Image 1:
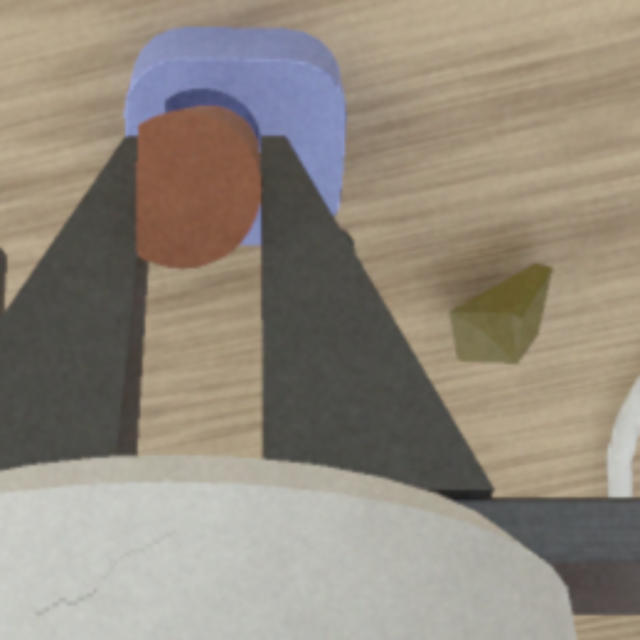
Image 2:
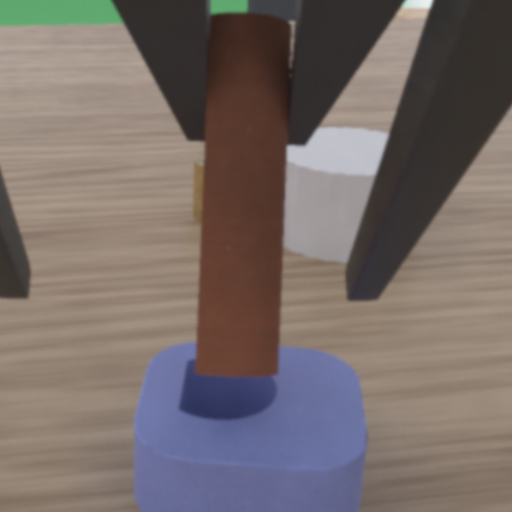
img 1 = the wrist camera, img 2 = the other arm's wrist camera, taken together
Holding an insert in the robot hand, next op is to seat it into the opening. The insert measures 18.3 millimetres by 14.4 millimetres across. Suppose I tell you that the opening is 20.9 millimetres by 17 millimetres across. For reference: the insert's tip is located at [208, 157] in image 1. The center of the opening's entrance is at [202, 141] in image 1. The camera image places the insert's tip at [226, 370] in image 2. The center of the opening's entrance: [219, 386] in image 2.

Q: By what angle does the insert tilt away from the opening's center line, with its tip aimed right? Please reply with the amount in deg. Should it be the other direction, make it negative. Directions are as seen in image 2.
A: 0

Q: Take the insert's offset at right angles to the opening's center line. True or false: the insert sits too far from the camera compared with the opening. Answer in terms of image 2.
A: False

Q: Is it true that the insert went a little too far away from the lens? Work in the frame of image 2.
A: No

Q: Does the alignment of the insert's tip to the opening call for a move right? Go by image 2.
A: no

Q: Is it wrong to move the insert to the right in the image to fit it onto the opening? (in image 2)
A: Yes

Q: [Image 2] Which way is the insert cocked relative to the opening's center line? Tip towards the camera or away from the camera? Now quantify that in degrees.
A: 25 degrees towards

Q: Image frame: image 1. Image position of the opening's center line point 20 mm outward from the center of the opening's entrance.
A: [196, 199]

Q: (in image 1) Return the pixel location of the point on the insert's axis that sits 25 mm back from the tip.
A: [200, 167]

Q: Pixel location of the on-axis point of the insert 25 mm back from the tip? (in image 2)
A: [232, 229]

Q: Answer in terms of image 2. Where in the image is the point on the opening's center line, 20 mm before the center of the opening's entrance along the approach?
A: [222, 286]

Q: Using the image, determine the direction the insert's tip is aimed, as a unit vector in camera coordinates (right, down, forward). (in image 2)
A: [-0.04, 1.00, -0.03]

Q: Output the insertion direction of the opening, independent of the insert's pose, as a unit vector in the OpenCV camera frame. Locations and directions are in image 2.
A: [-0.02, 0.92, 0.40]

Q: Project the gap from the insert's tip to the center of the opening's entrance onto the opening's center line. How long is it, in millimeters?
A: 4.1 mm

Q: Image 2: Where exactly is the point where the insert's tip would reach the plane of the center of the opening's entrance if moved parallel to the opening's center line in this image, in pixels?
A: [225, 390]

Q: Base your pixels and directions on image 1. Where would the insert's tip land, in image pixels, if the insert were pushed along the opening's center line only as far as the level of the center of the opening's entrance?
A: [209, 146]

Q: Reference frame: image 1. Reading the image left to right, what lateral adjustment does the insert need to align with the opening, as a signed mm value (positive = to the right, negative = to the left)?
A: -1.3 mm

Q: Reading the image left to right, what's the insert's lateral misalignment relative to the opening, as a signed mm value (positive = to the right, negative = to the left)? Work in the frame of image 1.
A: +1.3 mm

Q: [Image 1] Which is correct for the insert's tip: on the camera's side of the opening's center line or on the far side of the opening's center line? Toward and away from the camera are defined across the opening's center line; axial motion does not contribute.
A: far side

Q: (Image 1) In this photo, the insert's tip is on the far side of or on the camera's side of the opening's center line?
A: far side
